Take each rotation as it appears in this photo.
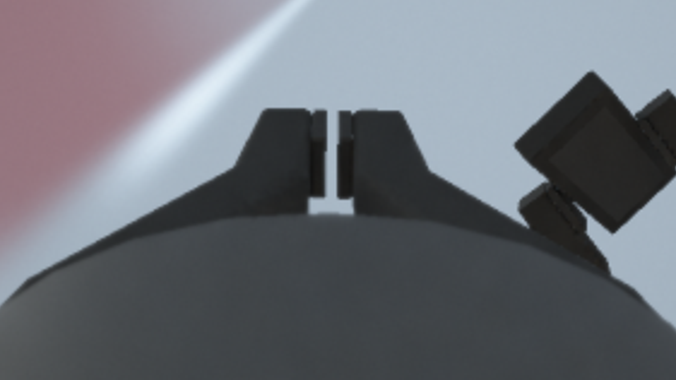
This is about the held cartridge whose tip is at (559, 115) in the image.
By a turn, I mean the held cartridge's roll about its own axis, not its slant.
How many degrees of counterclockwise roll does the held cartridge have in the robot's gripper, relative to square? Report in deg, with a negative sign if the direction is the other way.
9
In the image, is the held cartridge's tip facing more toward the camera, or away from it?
Toward
